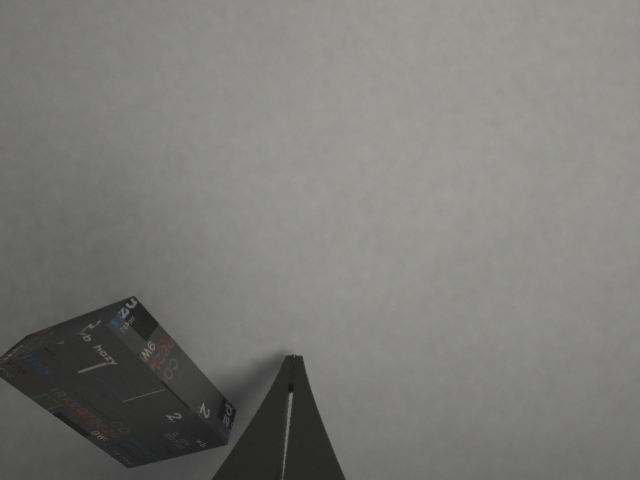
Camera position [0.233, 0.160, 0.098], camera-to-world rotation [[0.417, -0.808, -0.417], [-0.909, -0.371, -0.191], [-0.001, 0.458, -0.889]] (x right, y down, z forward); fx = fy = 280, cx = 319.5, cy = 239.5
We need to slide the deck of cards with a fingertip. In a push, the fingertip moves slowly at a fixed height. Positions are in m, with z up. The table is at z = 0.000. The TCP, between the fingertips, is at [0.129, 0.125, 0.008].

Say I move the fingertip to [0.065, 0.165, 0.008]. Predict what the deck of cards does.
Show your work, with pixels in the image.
The push goes from [294, 359] to [180, 413].
In the image, it goes mostly left.
The center of mass is at [130, 392].
The push's line passes below the center of mass.
Pushing left, below the center of mass, turns it clockwise.
Answer: It slides, and turns clockwise by about 25° (seen from above).

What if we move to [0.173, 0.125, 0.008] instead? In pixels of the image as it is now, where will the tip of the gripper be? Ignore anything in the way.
[336, 288]

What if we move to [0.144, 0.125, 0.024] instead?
[305, 368]
